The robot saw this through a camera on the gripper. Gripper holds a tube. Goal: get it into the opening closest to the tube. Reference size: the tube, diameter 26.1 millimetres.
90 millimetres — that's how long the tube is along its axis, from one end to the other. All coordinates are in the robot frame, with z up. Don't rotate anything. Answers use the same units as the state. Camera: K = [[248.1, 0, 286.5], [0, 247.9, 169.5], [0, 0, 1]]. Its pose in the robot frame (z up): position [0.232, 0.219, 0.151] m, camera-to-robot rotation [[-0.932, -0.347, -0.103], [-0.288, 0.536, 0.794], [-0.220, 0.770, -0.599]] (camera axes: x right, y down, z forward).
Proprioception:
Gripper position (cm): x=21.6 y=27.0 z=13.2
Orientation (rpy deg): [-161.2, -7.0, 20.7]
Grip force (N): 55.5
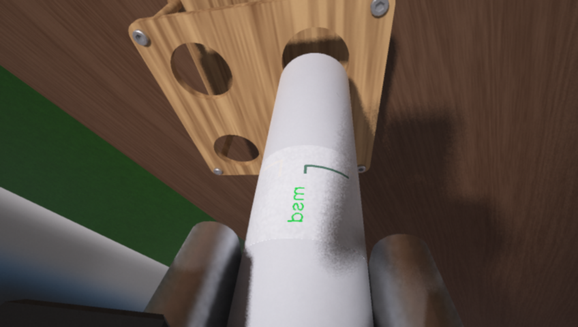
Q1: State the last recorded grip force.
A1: 55.5 N

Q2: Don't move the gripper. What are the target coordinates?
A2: x=21.6 y=27.0 z=13.2

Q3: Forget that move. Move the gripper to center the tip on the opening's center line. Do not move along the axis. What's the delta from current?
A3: x=0.0 y=0.1 z=0.0
